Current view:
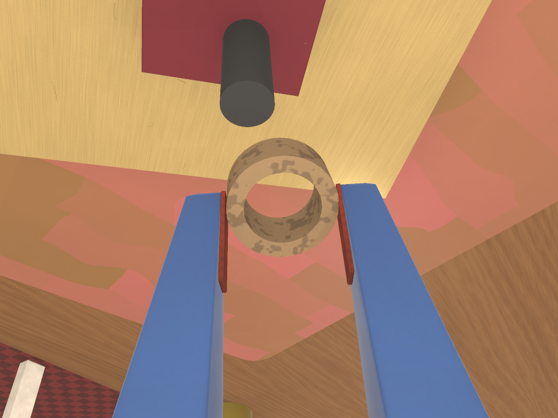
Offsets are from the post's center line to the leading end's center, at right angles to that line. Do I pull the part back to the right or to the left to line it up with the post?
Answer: left
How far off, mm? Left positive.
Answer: -6 mm
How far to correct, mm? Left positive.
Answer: 6 mm
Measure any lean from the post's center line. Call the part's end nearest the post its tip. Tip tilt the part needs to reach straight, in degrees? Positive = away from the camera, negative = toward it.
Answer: -20°
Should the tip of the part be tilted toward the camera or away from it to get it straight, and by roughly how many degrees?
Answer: Toward the camera, 20°
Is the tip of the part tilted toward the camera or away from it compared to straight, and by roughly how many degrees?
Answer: Away from the camera, 20°
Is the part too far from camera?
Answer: No
